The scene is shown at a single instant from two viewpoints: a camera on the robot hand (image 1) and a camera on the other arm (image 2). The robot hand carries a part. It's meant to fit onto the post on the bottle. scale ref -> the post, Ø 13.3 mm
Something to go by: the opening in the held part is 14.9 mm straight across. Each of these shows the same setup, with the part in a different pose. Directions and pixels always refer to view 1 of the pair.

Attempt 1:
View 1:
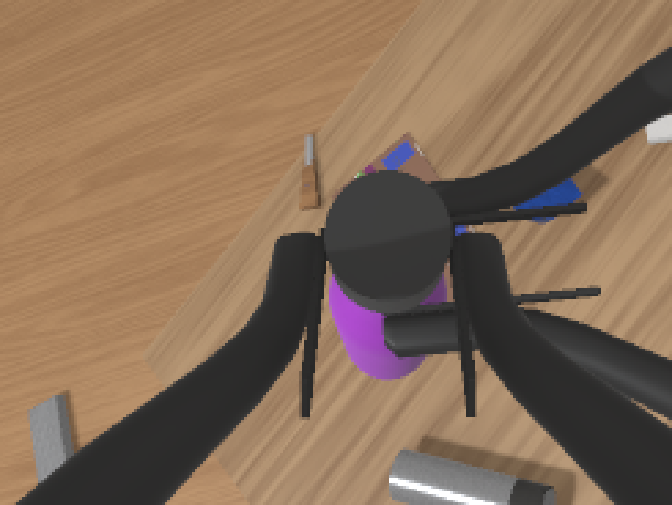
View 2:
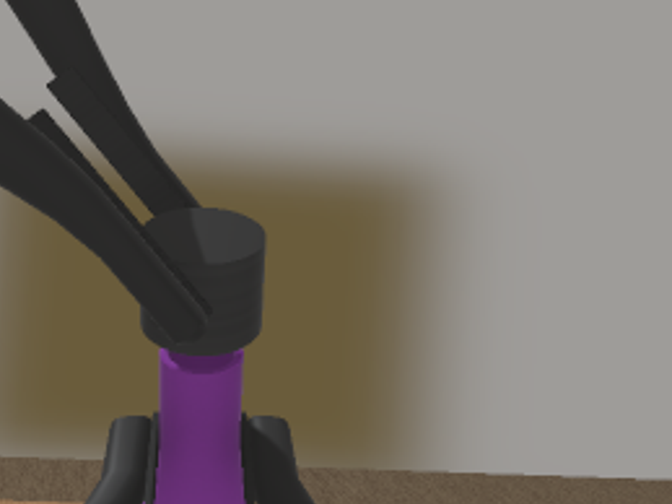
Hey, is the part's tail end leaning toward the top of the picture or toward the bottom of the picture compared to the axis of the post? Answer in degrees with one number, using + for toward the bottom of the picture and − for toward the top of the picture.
0
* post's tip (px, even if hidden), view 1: (387, 255)
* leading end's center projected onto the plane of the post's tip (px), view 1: (387, 257)

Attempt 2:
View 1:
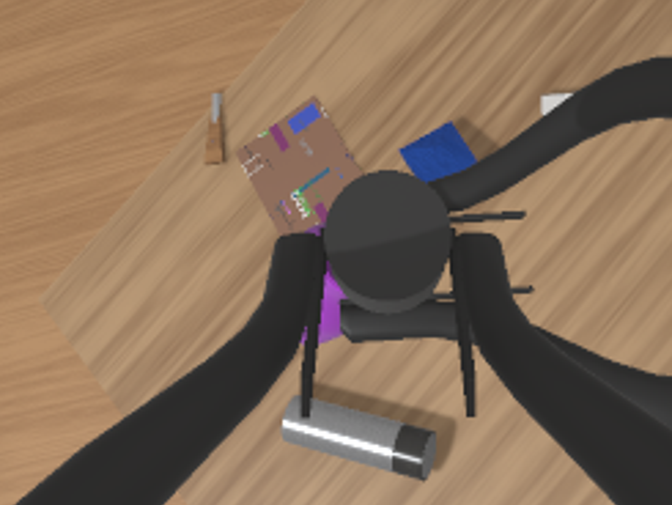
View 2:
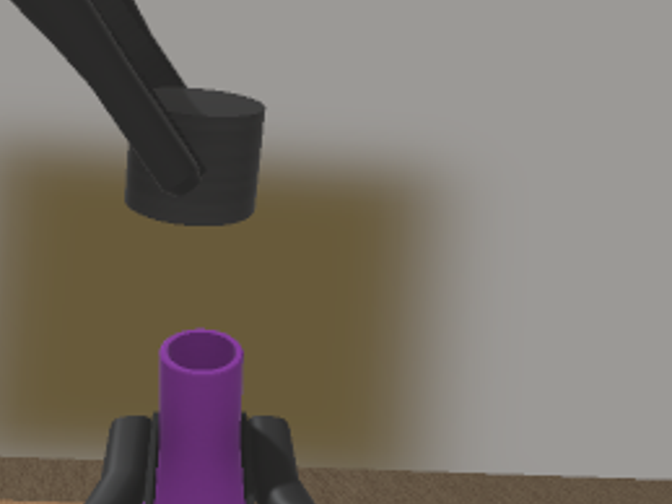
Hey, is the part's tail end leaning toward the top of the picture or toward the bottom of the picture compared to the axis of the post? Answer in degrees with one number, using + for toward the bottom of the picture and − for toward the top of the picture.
-3
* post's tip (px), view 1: (352, 255)
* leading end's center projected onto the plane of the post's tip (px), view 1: (369, 267)

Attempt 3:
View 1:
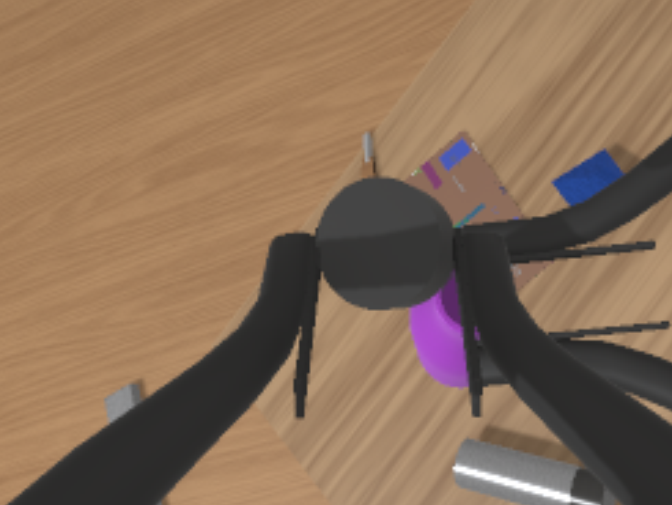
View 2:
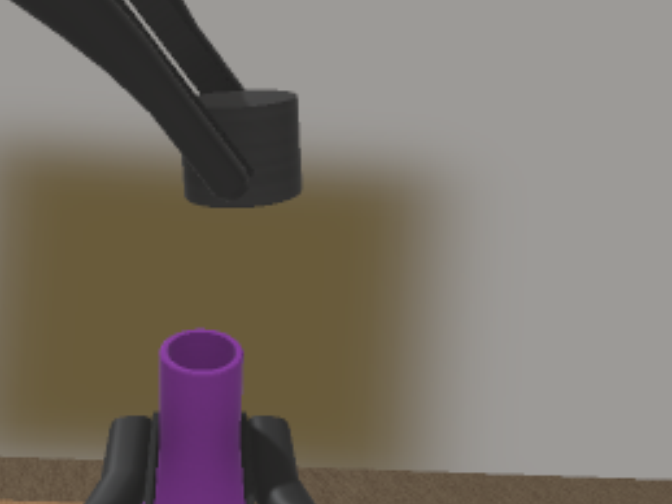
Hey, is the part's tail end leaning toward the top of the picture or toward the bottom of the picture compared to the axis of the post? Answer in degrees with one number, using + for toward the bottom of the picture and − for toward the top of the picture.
6
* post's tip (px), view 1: (471, 295)
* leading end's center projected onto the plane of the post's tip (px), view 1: (403, 264)

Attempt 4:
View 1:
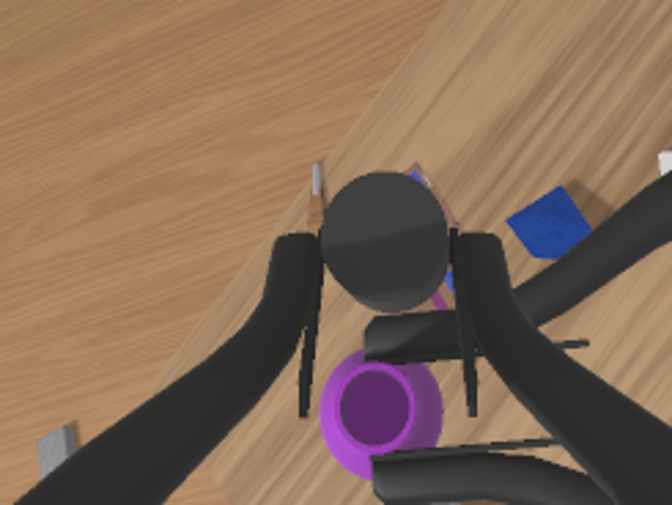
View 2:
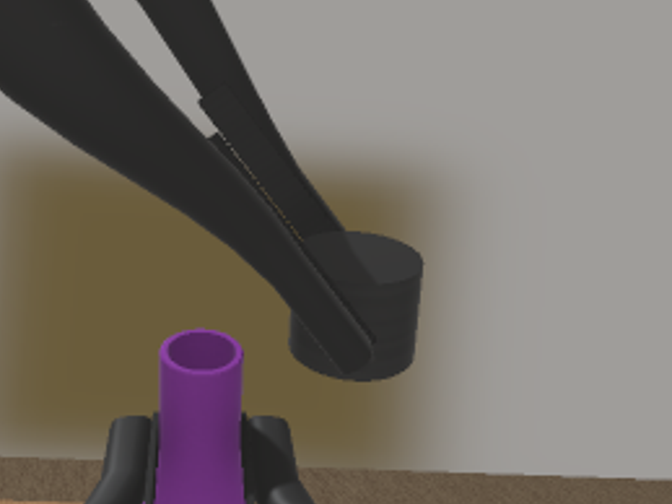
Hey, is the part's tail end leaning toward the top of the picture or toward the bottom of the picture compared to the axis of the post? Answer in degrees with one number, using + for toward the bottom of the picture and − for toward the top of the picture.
0
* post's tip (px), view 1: (374, 407)
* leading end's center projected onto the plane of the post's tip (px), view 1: (392, 254)

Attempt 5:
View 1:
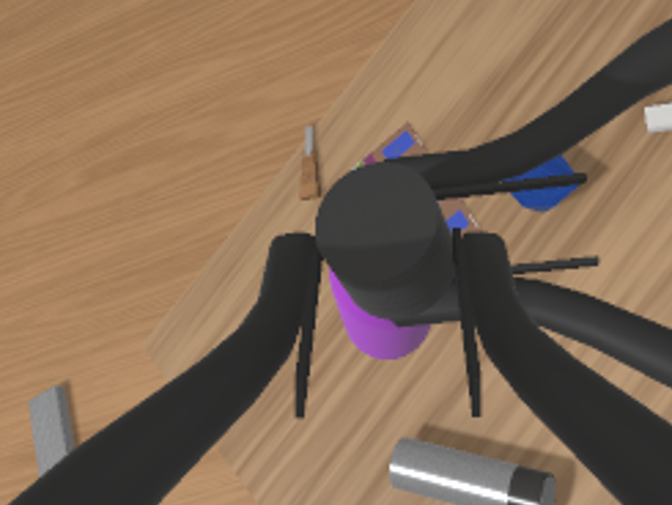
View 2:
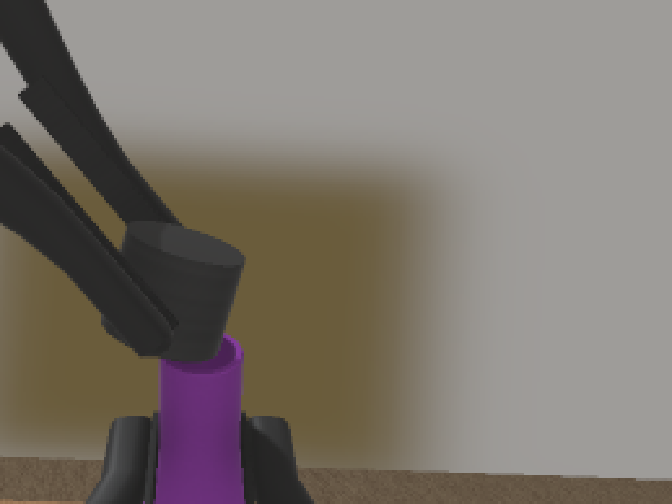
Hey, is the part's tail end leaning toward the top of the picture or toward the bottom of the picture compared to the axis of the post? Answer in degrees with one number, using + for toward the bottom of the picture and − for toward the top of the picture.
-14
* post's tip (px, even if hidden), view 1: (387, 224)
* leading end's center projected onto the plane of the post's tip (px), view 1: (398, 264)

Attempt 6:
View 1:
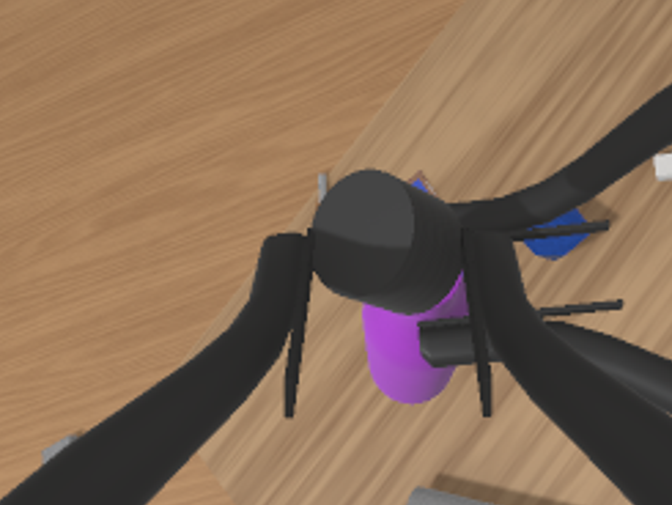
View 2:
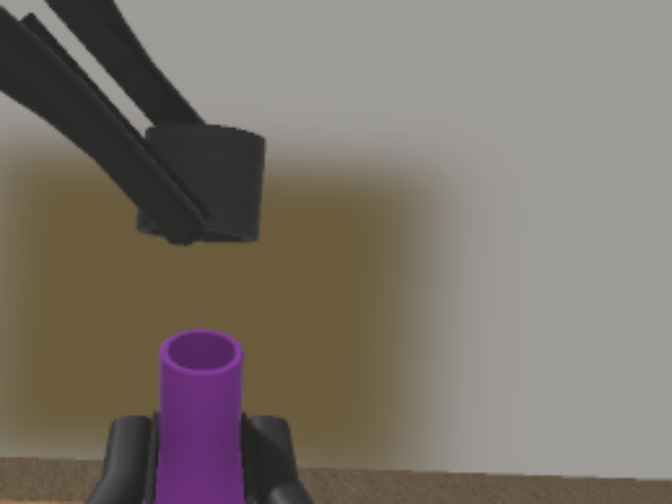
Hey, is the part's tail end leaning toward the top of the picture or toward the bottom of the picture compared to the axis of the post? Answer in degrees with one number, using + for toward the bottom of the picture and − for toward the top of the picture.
-1
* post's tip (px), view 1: (425, 269)
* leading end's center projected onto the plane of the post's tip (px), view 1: (412, 276)
